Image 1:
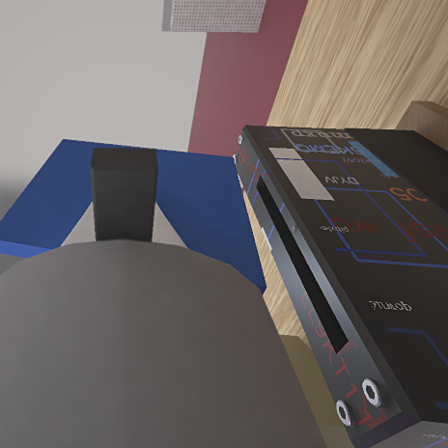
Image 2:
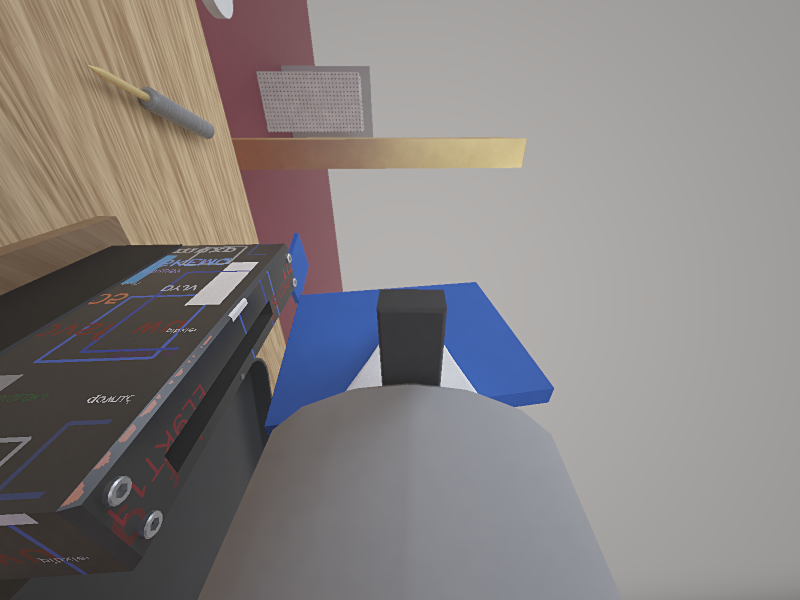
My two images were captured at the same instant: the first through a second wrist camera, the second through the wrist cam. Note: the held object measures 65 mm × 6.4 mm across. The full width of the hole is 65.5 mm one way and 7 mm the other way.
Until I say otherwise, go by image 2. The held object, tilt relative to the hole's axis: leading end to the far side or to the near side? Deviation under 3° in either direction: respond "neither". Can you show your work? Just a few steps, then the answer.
If it were straight, the held object would be seen about 71° from end-on
It's seen about 75° from end-on
Its back end leans 75 - 71 = 4° to the far side, so its leading end points to the near side
Answer: Near side

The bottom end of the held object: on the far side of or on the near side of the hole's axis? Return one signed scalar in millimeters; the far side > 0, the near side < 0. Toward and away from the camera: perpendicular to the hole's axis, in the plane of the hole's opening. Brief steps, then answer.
Image 2: leading end at (288, 350), hole at (236, 362)
Image 1: leading end at (243, 211), hole at (288, 240)
Let g be the gap along the axis, d the offset away from image 2's camera, and s the offset downward in image 2
s ≈ -3.4 mm
In image 2 it looks 16.0 mm out along the axis: 0.89 g + 0.46 d + 0.01 s = 16.0
In image 1 it looks -9.3 mm across the axis (down is positive): -1.0 d - 0.01 s = -9.3
Solving: g = 13.2 mm, d = 9.3 mm
Answer: +9.3

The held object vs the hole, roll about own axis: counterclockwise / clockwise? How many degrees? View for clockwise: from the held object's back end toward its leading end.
1° counterclockwise
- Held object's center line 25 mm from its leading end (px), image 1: (174, 201)
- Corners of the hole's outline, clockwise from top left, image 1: (260, 174), (348, 341), (336, 354), (256, 186)
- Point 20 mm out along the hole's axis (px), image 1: (228, 236)
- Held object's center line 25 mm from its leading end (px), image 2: (359, 343)
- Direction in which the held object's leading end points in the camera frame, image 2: [-0.99, 0.08, -0.14]
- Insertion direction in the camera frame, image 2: [-1.00, 0.03, -0.04]
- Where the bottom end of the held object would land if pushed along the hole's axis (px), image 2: (250, 351)
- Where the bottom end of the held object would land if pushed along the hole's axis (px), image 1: (281, 213)
